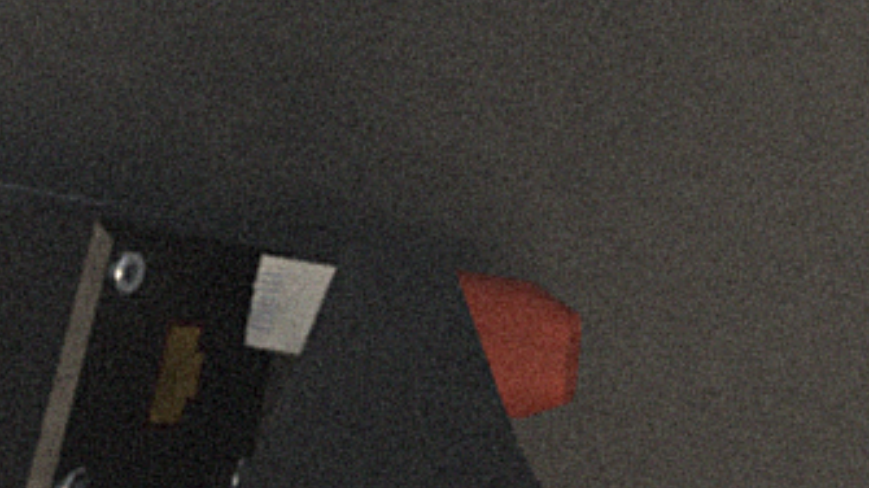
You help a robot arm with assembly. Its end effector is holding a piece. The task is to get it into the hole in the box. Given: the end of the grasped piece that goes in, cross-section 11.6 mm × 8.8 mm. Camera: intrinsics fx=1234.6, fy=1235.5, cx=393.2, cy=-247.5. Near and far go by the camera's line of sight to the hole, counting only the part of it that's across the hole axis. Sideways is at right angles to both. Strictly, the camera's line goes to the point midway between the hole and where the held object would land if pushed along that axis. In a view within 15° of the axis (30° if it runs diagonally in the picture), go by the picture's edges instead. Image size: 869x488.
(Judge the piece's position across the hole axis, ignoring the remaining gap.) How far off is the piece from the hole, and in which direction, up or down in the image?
11.9 mm up
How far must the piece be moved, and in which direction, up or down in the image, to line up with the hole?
11.9 mm down
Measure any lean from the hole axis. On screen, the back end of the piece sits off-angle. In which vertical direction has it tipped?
Up
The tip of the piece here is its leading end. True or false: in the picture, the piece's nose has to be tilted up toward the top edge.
True
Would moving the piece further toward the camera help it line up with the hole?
Yes
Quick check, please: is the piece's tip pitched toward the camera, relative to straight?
Yes
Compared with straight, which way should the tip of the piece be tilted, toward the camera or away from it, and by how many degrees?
Away from the camera, 7.2°
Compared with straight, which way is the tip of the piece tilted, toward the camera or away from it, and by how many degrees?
Toward the camera, 7.2°
